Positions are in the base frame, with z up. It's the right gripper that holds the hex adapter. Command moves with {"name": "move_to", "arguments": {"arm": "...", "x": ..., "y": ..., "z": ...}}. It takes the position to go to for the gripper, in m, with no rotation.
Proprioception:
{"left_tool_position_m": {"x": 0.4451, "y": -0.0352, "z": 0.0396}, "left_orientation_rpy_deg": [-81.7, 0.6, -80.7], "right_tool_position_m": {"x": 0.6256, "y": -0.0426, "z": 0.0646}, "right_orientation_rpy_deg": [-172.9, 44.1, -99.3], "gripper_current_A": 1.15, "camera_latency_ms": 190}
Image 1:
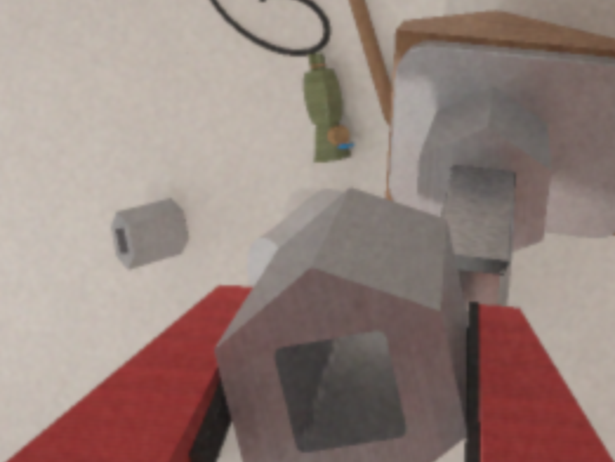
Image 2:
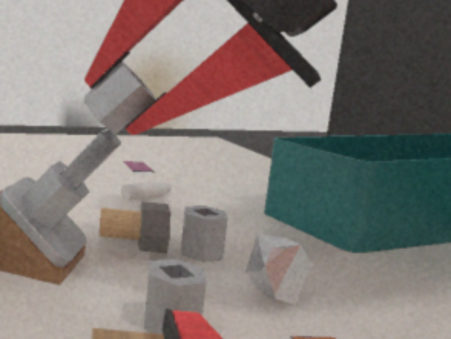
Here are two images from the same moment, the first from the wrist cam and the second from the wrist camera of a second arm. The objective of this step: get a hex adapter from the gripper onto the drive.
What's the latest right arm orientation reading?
[-172.9, 44.1, -99.3]

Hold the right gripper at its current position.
{"name": "move_to", "arguments": {"arm": "right", "x": 0.6256, "y": -0.0426, "z": 0.0646}}
